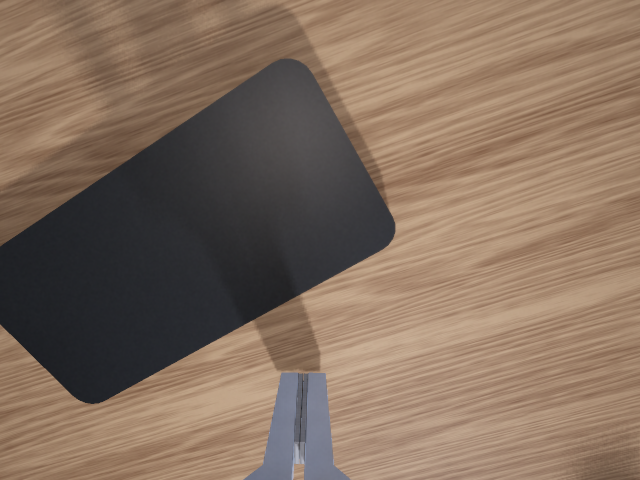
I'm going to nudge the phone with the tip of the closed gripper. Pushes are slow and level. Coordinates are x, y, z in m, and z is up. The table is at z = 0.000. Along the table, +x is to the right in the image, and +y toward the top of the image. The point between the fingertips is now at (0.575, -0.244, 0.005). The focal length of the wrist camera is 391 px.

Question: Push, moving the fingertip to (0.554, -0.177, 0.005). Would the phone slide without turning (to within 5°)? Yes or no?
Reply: No

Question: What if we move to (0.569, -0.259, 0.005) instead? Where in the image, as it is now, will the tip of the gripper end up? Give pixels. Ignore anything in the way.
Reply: (291, 409)

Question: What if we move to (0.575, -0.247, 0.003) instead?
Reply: (303, 385)

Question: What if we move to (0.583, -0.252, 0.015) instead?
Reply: (322, 415)

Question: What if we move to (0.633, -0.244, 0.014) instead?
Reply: (445, 398)

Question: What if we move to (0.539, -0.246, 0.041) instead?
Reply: (196, 458)
